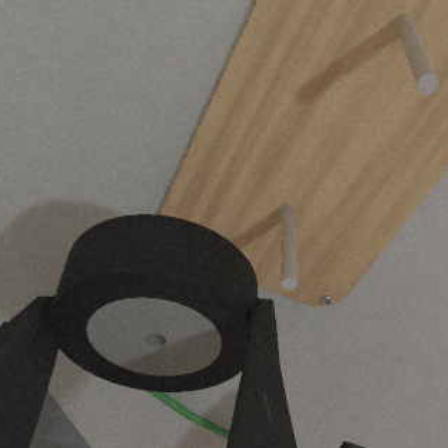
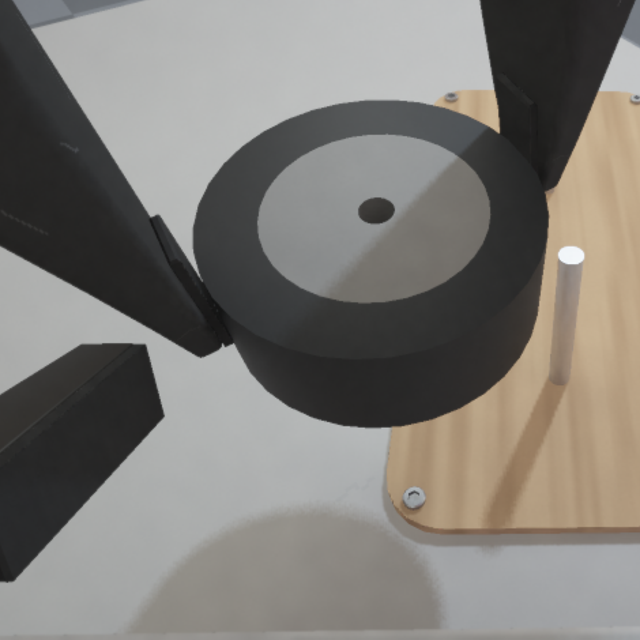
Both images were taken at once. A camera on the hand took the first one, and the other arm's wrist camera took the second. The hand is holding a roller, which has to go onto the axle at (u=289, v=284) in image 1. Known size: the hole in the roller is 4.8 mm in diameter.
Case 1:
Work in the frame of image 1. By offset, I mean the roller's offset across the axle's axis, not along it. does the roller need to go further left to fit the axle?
no
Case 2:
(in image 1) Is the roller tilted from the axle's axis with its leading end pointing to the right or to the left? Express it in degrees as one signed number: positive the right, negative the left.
0.2
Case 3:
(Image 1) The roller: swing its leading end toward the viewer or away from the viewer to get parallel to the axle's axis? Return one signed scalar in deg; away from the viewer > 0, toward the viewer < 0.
6.5
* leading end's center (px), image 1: [166, 282]
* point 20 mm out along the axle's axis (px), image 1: [290, 339]
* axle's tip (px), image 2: [571, 255]
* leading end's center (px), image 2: [389, 293]
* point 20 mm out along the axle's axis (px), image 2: [581, 156]
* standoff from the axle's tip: 2.8 mm
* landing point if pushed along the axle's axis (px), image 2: [391, 305]
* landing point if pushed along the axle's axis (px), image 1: [167, 274]
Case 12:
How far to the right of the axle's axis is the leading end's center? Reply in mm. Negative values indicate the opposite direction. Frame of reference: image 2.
-29.0
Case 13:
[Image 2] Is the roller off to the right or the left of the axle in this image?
The left
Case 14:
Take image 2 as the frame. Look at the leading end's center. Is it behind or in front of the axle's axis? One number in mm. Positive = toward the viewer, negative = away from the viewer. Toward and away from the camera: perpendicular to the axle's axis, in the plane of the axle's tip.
10.3
